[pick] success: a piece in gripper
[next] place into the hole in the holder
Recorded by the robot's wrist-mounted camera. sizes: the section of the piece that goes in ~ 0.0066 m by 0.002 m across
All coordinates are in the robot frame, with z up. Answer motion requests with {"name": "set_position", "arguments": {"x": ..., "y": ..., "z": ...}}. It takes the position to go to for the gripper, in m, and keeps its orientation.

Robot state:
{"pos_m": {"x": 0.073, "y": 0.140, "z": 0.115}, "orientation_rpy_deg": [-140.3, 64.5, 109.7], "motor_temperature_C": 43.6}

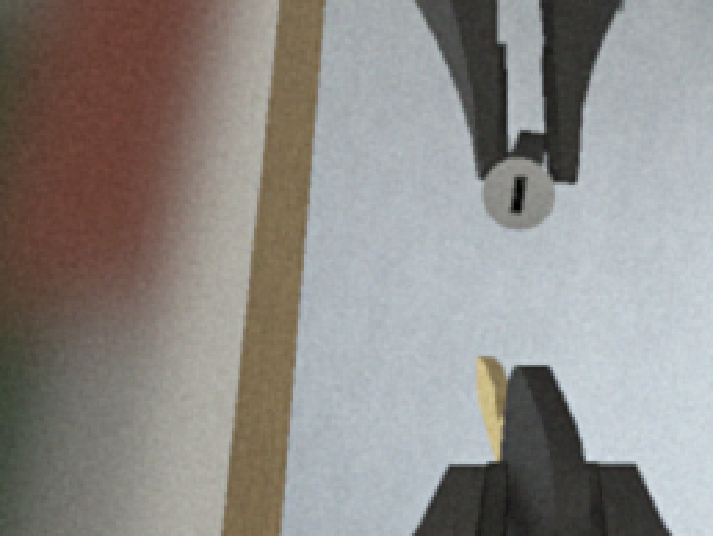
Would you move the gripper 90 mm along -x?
{"name": "set_position", "arguments": {"x": -0.017, "y": 0.140, "z": 0.115}}
